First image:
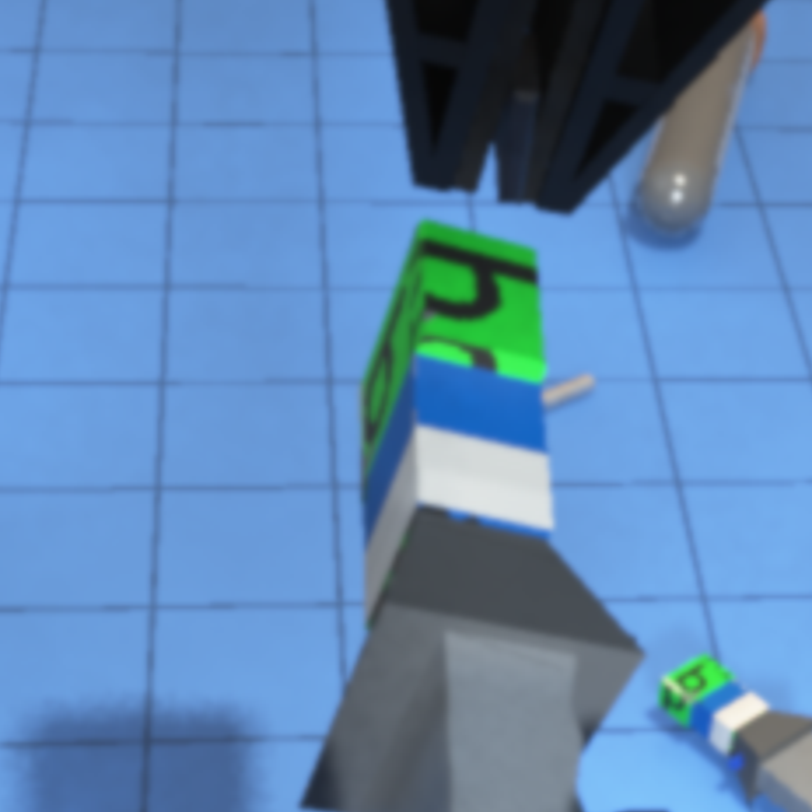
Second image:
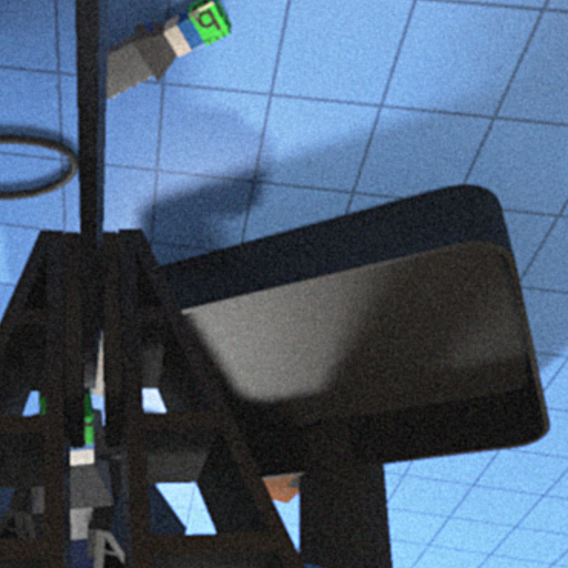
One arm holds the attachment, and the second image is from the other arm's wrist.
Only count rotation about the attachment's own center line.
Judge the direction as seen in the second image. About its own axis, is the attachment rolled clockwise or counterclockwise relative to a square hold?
Counterclockwise
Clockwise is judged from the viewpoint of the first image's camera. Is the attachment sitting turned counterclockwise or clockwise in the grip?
Clockwise
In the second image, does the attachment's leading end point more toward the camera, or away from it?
Toward
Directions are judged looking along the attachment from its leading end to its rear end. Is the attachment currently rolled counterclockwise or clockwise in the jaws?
Counterclockwise
